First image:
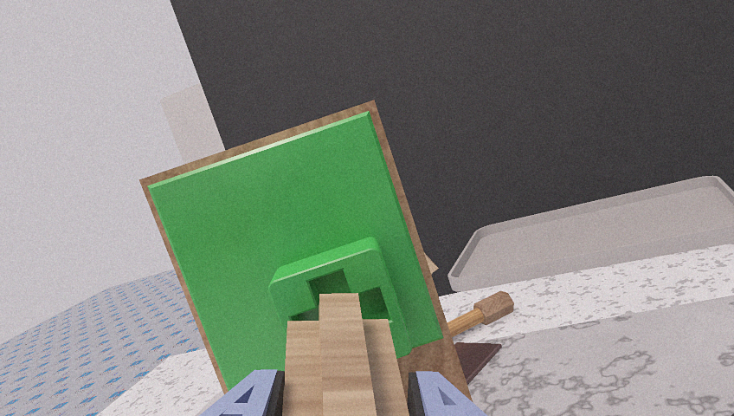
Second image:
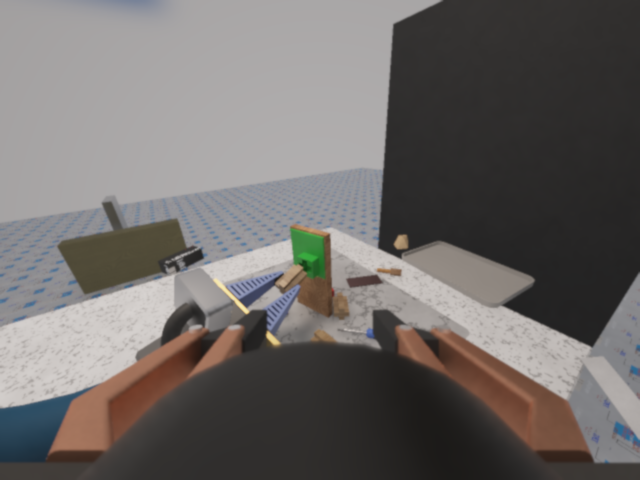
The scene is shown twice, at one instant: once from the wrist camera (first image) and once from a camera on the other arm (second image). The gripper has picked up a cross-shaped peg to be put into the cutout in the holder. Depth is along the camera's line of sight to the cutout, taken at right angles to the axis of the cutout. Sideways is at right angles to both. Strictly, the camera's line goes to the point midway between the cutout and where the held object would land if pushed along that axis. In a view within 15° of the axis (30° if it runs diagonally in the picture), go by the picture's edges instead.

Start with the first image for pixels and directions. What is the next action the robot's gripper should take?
Swing the cross-shaped peg's rear end 5° left and 15° towards the camera, pivoting on its tip. Twist it 20° counterclockwise, as seen from its rear end. Move the cross-shaped peg 0.0005 m right and 0.0011 m towards the camera. Then slide it straight in.

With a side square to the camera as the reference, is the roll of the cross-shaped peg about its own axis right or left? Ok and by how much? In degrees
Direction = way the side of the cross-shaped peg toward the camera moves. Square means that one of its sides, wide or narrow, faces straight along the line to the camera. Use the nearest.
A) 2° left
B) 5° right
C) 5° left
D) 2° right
B
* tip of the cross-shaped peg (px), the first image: (337,335)
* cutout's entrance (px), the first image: (340,319)
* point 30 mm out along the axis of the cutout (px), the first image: (338,369)
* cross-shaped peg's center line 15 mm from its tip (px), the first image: (341,378)
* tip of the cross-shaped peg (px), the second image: (300,270)
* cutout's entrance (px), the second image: (304,267)
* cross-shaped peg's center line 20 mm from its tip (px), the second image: (291,280)
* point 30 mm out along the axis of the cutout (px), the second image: (290,277)
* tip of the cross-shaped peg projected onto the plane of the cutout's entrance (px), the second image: (304,267)
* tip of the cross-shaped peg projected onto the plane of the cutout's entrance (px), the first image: (338,323)

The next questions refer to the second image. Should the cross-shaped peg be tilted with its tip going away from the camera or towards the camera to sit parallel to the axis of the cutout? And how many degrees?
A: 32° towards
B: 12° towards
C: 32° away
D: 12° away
D
